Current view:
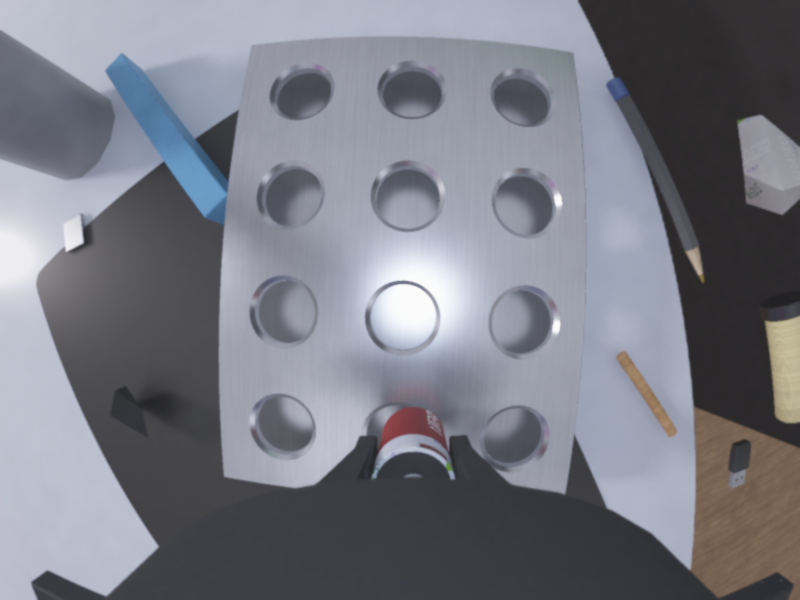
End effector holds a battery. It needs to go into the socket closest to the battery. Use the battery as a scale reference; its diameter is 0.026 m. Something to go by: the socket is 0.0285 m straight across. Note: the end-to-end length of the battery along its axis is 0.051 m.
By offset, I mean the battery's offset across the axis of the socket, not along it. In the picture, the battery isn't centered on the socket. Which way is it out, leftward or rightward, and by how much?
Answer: Rightward, 6.7 mm
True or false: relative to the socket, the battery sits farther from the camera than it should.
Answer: False
